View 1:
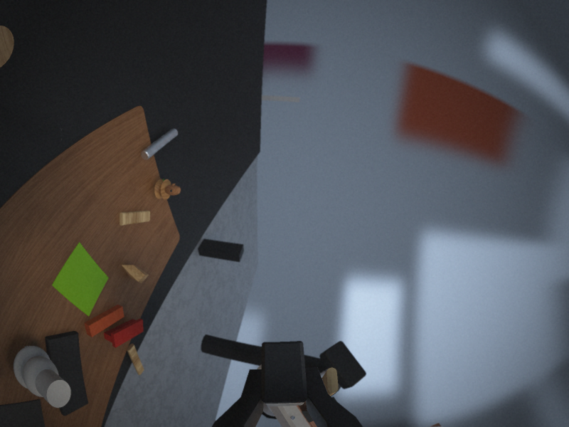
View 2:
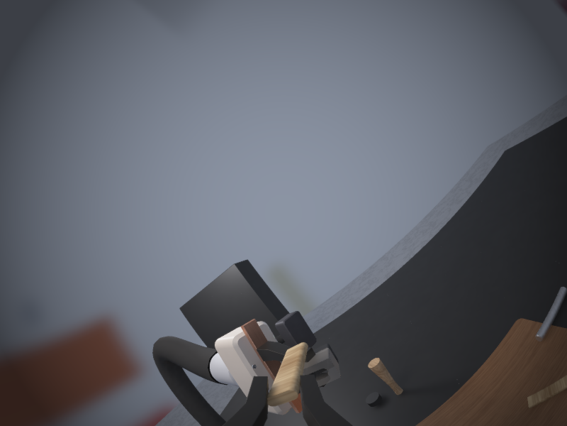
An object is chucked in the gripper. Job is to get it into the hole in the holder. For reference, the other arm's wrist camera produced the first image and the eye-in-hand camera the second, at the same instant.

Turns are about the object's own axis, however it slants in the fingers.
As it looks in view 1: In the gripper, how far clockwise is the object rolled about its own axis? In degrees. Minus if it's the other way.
30.0
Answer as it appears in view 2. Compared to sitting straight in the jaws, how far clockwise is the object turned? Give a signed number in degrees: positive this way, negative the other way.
-30.0
